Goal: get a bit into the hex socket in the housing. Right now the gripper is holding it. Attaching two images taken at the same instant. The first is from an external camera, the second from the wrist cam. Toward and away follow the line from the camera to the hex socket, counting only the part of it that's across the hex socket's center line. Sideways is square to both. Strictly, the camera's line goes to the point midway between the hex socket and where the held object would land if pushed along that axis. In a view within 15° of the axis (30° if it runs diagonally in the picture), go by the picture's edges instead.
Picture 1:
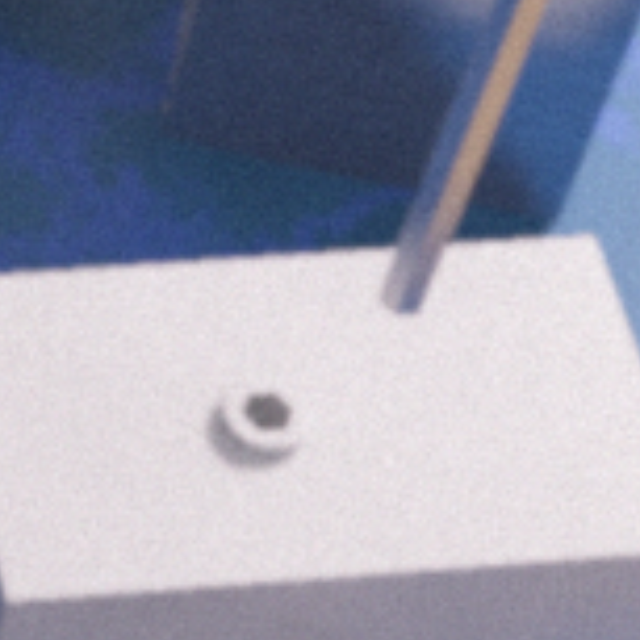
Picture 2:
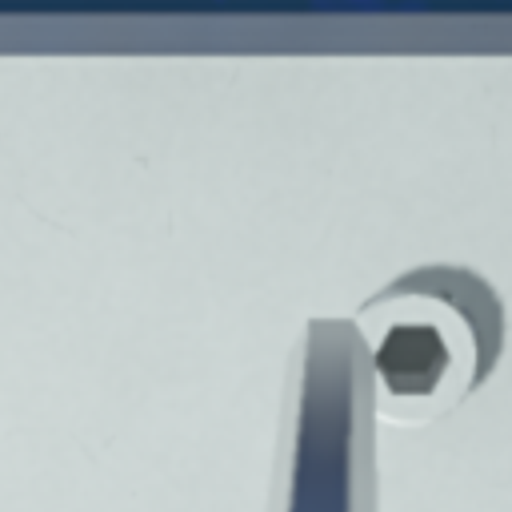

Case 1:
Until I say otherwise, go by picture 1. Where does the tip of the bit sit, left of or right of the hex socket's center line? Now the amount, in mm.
right, 8.8 mm
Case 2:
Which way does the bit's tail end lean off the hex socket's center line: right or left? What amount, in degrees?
right, 1 deg
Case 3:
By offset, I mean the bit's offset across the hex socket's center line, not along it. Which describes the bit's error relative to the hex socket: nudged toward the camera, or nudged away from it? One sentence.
It's nudged toward the camera.
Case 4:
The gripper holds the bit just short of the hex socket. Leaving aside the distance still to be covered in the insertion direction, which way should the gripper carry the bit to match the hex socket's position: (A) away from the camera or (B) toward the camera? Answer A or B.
A
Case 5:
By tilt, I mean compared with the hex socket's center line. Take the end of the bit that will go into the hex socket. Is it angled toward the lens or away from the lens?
Toward the lens
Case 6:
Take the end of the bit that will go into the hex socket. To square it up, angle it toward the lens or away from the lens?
Away from the lens
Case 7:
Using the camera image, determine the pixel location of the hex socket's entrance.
(267, 411)
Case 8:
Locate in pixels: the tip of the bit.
(399, 300)
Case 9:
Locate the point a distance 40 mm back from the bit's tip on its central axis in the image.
(510, 24)
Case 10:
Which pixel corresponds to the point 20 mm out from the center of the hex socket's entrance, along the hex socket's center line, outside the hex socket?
(307, 294)
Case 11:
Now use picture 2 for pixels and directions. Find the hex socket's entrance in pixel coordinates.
(412, 359)
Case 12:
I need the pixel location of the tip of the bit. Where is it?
(331, 354)
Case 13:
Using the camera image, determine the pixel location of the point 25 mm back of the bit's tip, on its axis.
(322, 493)
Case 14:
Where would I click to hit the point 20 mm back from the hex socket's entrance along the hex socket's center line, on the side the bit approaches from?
(430, 435)
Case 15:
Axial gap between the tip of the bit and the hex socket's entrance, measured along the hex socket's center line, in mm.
26.6 mm
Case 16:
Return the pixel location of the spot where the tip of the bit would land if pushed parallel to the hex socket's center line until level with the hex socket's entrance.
(324, 265)
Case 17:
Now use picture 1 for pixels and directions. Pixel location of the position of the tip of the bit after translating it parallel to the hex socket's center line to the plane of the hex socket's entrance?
(341, 457)
